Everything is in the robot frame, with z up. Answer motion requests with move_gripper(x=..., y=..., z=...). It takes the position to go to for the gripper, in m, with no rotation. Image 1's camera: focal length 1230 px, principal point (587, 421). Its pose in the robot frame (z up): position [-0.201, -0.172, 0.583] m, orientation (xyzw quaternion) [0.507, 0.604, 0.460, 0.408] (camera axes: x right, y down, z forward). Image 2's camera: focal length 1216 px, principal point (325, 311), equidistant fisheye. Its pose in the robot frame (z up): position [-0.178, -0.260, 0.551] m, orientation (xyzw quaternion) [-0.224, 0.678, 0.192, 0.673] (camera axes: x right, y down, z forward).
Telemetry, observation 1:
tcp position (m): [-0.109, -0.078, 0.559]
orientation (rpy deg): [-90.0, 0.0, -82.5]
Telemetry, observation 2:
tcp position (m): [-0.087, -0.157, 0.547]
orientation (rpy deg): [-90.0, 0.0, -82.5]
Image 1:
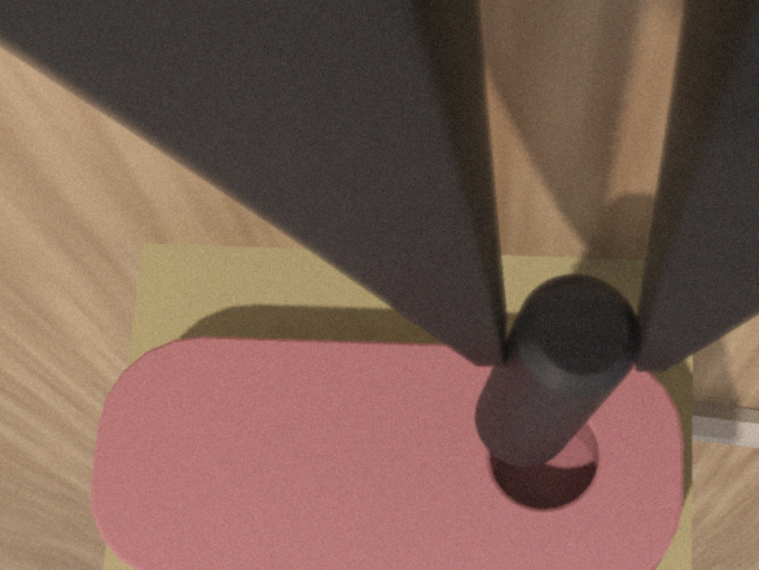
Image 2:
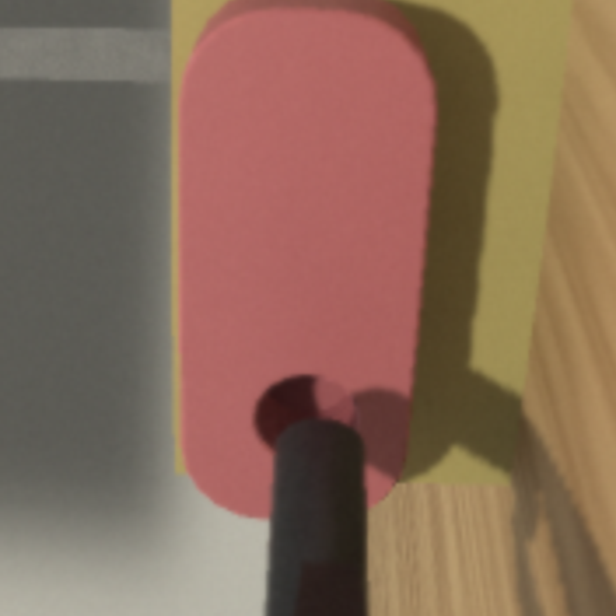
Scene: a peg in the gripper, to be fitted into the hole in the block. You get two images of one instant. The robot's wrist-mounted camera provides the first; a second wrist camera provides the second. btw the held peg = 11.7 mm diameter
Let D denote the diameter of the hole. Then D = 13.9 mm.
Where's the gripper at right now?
[-0.087, -0.157, 0.547]
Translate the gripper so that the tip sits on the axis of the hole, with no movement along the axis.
move_gripper(x=-0.087, y=-0.154, z=0.549)
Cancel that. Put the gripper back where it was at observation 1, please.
move_gripper(x=-0.109, y=-0.078, z=0.559)
